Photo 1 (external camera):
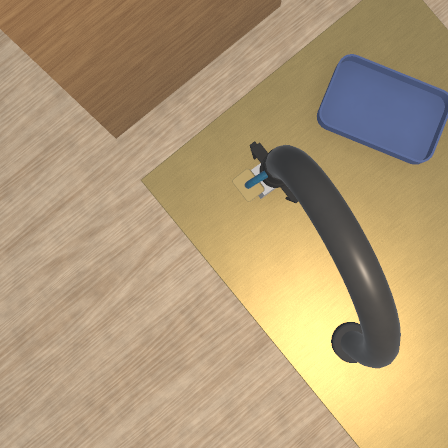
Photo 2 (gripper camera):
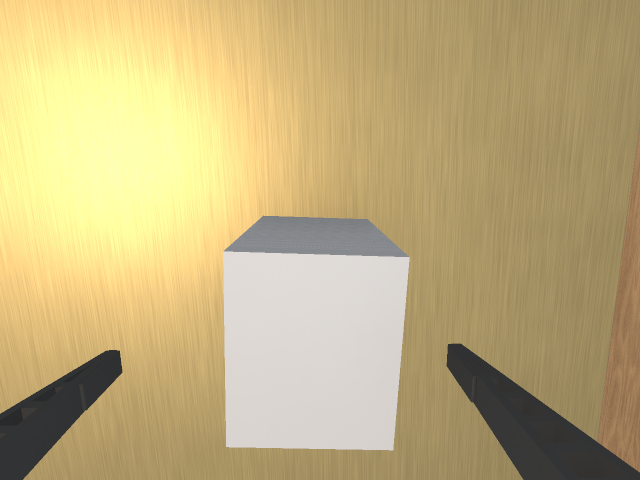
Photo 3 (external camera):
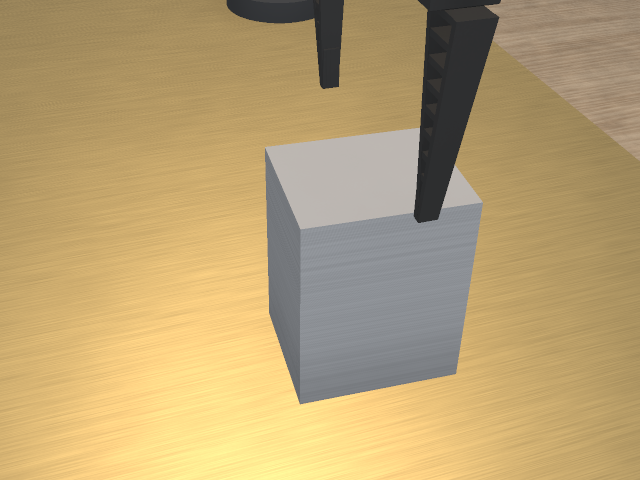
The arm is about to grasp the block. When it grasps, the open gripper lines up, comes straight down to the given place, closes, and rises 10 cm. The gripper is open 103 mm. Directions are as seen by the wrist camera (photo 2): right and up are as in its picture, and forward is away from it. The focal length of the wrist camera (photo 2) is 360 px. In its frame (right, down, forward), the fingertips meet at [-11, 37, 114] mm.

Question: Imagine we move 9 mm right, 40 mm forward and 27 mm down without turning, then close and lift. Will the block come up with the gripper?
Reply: Yes
